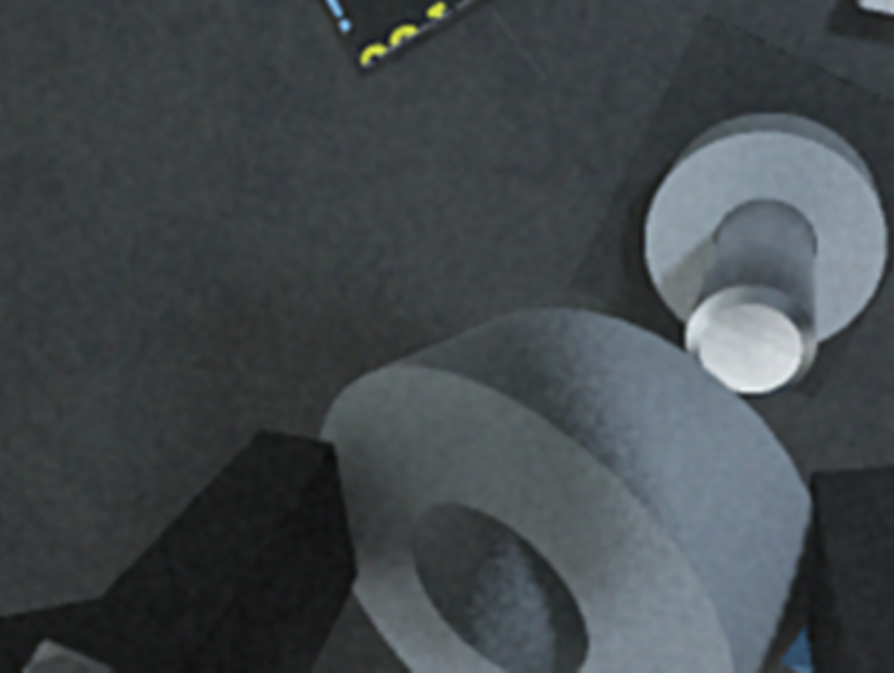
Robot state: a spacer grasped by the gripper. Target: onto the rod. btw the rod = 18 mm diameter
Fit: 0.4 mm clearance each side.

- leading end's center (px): (607, 509)
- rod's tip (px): (750, 349)
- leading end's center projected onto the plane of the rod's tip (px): (672, 332)
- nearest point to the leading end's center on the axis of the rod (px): (720, 535)

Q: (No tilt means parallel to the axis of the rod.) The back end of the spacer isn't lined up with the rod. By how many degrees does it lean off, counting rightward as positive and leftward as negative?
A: -21°
